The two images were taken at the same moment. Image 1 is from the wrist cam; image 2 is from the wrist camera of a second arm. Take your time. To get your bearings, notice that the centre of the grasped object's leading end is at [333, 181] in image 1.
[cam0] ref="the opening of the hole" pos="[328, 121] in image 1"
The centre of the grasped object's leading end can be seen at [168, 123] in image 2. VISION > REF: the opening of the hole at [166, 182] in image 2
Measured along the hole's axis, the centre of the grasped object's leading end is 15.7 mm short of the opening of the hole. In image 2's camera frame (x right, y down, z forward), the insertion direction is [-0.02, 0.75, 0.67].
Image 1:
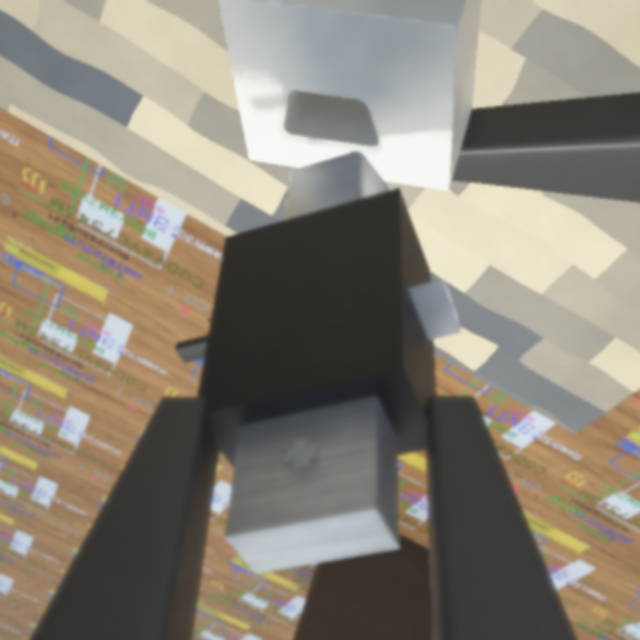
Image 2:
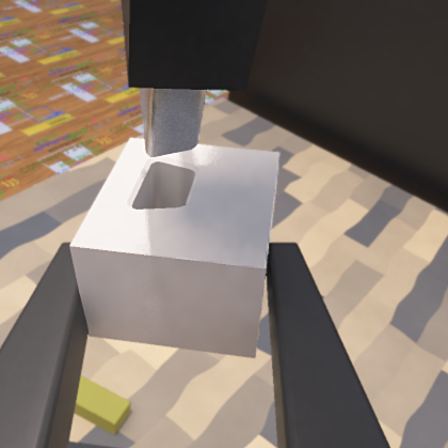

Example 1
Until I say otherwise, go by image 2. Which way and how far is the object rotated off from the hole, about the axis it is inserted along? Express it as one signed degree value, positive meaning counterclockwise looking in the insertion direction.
+18°
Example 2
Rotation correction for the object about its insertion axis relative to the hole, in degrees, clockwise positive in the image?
+18
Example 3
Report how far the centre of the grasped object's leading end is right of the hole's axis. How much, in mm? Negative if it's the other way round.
0.9
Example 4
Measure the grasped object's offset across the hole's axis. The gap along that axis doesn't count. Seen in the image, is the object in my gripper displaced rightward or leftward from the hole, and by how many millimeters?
Rightward, 0.9 mm
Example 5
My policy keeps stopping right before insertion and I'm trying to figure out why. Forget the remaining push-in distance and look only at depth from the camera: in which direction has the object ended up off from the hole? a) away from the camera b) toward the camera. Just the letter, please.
b
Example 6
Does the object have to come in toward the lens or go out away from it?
out
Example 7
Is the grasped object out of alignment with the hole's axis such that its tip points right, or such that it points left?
left
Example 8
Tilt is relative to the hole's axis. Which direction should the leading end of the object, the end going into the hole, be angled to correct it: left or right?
right
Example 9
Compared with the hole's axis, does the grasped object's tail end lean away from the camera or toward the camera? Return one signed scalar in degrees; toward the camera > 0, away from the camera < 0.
16
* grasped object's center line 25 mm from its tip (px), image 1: [327, 284]
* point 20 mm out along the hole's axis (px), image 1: [295, 205]
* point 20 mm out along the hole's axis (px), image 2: [160, 84]
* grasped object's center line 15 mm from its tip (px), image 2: [175, 45]
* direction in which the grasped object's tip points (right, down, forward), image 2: [-0.15, 0.54, 0.83]
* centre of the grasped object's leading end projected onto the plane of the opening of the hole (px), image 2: [171, 199]
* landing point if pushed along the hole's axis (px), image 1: [358, 115]
